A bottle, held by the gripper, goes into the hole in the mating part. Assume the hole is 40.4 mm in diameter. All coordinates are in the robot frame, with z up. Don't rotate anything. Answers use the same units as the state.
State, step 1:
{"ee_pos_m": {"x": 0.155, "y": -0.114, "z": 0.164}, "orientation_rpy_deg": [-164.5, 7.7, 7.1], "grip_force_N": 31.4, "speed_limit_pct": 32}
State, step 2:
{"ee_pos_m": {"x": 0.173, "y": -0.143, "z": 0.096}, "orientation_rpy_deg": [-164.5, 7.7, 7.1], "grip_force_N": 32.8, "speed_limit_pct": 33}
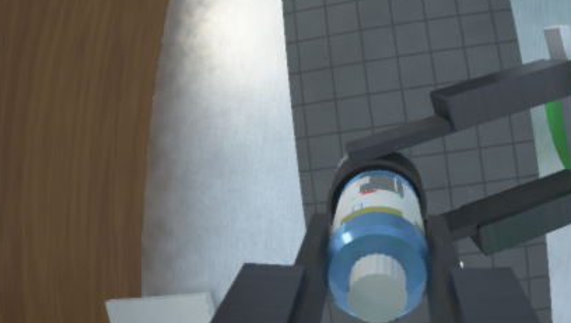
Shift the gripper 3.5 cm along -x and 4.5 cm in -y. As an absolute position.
{"x": 0.138, "y": -0.188, "z": 0.096}
